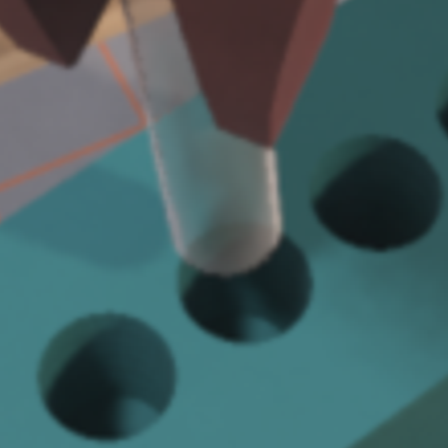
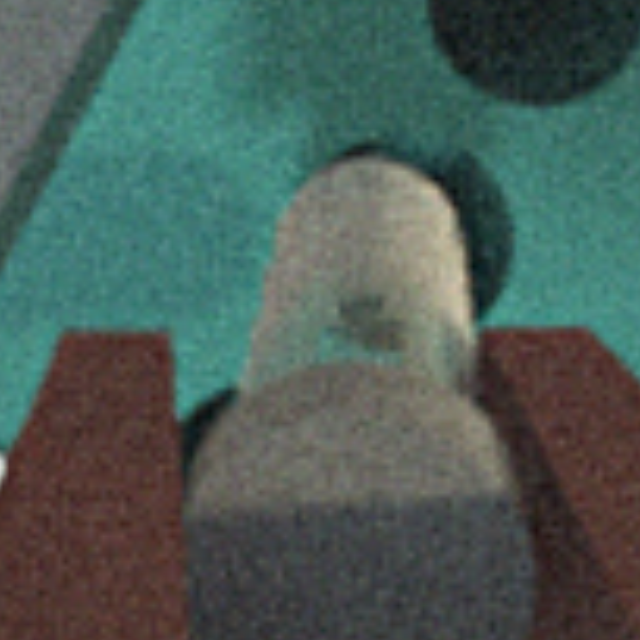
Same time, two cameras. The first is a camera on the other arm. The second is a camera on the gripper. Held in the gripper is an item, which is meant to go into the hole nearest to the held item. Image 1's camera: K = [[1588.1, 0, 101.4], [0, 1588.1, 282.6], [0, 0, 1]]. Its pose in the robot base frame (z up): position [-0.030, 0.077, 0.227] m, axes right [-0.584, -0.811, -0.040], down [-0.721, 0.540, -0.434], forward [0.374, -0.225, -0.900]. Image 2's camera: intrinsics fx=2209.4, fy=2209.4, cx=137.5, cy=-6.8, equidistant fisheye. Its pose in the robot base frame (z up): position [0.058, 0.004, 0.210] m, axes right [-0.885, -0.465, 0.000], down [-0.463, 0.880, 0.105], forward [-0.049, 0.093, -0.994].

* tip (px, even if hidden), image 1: (226, 230)
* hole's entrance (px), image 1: (244, 281)
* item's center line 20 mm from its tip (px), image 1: (210, 129)
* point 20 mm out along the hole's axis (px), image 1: (252, 195)
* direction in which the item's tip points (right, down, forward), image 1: [0.15, 0.47, 0.87]
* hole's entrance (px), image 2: (403, 245)
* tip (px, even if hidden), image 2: (367, 248)
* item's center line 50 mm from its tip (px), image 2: (352, 525)
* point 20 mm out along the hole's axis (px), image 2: (443, 320)
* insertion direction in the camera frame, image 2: [0.00, -0.11, 0.99]
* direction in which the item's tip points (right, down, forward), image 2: [0.11, -0.12, 0.99]
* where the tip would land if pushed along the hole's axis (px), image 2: (356, 224)
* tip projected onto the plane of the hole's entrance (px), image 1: (224, 260)
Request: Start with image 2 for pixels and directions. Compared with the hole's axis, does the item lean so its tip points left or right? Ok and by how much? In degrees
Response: right, 6°
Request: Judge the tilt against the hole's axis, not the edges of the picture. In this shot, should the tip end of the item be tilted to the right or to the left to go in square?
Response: It should be tilted to the left.
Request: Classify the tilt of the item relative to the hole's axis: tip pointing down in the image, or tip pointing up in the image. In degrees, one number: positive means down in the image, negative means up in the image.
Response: -1
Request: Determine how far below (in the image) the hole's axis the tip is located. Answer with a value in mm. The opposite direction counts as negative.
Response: -1.5
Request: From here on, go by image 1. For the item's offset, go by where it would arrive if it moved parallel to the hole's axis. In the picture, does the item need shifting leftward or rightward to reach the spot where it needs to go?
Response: It needs shifting rightward.
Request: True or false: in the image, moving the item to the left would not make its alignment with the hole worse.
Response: False
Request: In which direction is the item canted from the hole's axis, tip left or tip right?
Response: right
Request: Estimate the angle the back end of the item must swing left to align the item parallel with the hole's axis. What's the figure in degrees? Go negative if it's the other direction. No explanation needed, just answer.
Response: -6
